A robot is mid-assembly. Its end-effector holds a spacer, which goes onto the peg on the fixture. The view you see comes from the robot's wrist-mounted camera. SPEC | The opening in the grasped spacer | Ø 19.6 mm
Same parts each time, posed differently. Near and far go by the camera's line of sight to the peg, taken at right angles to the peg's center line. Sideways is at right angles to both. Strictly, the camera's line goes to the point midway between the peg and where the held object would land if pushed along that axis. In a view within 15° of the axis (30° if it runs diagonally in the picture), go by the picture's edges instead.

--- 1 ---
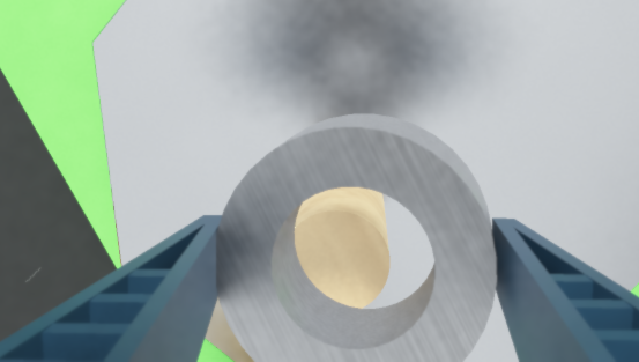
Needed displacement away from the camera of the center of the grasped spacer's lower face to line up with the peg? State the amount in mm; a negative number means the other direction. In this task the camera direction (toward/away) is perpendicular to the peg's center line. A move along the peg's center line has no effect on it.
+16
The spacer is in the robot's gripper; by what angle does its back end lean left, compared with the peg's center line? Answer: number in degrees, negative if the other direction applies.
+7
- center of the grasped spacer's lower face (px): (365, 237)
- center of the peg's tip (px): (335, 263)
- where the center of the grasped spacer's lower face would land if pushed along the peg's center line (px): (363, 174)
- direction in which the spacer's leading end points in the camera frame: [0.13, -0.08, 0.99]
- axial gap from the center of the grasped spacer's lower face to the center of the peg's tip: 32 mm

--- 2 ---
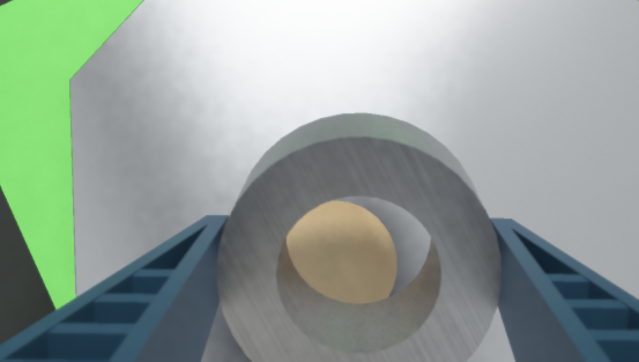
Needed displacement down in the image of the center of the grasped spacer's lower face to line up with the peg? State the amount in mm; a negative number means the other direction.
+4
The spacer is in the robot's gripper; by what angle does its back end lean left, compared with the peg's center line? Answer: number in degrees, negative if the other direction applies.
+2
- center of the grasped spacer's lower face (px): (358, 235)
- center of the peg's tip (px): (334, 263)
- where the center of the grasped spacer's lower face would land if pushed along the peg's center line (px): (353, 236)
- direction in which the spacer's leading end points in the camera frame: [0.01, -0.16, 0.99]
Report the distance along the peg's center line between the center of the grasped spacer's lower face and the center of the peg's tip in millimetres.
Can't tell exactly when looking along the axis: about 7 to 22 mm. A side view would help.

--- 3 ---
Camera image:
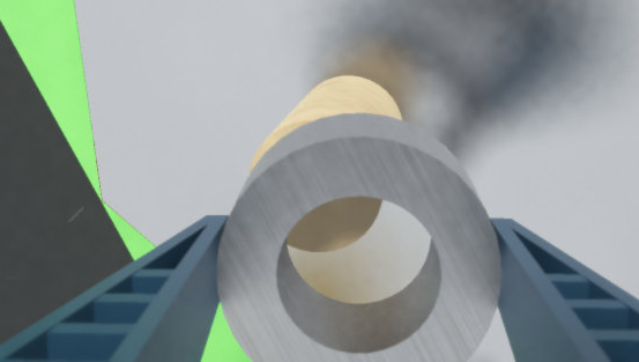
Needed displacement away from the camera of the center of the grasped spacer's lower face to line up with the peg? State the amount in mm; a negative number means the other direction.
-2
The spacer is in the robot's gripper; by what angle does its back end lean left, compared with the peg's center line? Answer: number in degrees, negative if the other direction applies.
-6
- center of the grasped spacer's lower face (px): (358, 235)
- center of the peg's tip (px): (314, 187)
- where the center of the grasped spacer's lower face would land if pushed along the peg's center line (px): (361, 225)
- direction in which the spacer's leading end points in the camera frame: [0.01, -0.16, 0.99]
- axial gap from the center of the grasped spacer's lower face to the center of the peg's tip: 4 mm

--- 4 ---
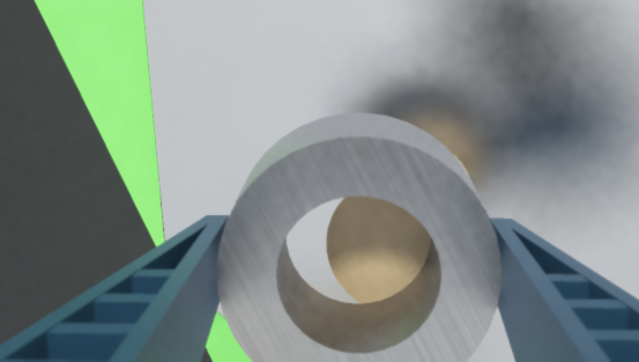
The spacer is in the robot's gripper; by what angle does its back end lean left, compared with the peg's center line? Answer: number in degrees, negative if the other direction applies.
-11
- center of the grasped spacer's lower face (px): (358, 235)
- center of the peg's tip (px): (393, 246)
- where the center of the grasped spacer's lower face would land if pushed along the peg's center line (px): (362, 229)
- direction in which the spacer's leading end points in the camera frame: [0.01, -0.16, 0.99]
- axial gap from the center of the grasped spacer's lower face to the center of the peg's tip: 3 mm
